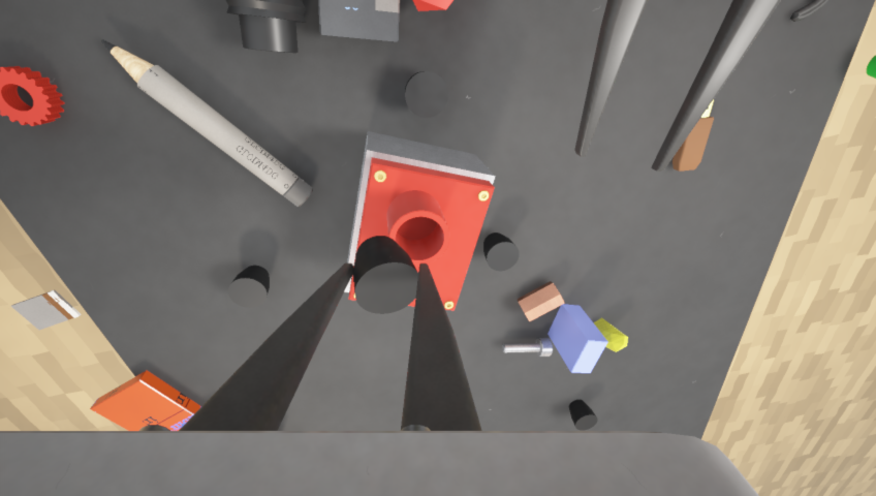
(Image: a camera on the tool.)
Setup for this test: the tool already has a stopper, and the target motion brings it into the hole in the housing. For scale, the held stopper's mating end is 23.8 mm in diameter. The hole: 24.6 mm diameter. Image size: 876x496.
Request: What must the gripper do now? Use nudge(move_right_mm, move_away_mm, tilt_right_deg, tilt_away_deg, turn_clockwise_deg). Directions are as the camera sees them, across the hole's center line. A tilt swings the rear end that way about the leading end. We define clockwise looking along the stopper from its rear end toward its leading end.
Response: nudge(19.7, 9.8, -8, -8, 0)
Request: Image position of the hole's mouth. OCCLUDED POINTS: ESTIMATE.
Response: (419, 239)
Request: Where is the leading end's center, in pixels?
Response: (378, 253)
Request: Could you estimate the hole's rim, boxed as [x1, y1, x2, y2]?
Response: [395, 216, 444, 260]
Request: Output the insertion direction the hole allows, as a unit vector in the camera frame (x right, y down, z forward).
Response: [-0.15, -0.48, 0.86]
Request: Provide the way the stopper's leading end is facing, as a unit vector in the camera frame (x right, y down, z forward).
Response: [-0.30, -0.58, 0.76]
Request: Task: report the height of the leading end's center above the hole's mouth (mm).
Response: 25.6
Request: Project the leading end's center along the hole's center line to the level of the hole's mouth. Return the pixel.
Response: (377, 226)
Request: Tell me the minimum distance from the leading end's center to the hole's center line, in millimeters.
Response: 22.0
